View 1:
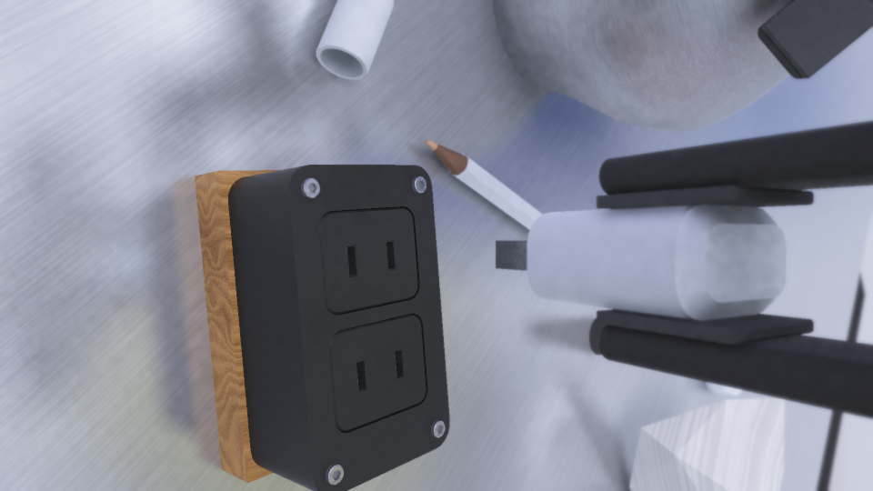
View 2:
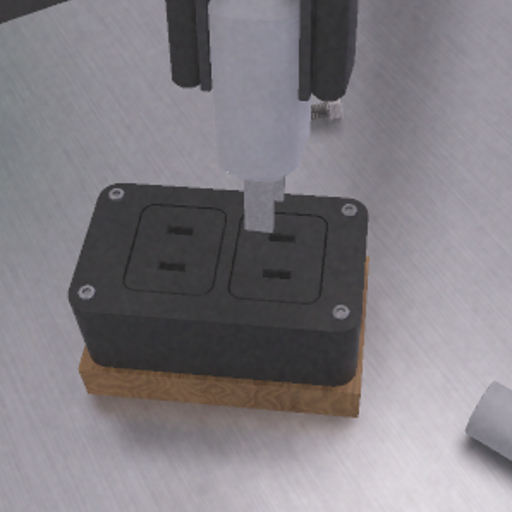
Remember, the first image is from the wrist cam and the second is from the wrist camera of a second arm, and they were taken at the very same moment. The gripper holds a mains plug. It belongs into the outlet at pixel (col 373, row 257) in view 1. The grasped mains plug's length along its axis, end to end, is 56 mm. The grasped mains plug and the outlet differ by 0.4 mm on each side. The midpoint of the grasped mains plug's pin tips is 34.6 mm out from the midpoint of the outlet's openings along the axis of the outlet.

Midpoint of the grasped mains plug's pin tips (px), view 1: [519, 254]
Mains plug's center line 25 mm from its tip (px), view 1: [600, 256]
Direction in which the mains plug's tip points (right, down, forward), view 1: [-0.52, 0.00, 0.85]
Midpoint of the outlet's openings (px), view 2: [279, 255]
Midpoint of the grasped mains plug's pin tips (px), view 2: [265, 214]
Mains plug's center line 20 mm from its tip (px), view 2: [264, 139]
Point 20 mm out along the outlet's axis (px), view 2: [277, 207]
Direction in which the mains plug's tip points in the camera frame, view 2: [0.00, 0.78, 0.63]
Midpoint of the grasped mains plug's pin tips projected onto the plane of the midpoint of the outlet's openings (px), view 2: [270, 300]
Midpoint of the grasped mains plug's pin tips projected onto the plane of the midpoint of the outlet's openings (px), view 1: [416, 254]

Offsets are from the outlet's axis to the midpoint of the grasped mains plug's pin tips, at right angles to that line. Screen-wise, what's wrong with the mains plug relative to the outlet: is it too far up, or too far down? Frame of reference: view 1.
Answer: It's too far up on the screen.

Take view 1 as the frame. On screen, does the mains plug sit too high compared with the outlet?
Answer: Yes

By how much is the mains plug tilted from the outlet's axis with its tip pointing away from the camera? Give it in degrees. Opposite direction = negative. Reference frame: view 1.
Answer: 14

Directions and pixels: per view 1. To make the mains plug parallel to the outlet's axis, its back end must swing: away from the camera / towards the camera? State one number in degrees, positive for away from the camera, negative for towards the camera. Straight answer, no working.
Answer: 14

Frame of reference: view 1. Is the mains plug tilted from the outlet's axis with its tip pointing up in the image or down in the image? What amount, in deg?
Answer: 2 degrees up

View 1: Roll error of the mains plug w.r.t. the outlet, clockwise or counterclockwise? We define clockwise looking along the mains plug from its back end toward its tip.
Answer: Clockwise

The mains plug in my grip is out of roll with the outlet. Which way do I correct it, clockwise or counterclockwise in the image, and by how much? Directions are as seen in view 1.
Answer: Counterclockwise, by 5°.

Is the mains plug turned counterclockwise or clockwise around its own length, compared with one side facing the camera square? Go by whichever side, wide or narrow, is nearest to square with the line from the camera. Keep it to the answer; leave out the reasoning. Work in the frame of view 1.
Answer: Counterclockwise

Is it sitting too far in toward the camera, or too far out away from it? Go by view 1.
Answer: Too far out away from it

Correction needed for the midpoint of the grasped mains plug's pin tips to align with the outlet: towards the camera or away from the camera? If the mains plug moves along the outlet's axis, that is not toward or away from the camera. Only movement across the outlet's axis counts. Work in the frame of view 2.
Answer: Away

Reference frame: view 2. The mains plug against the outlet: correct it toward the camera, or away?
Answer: away
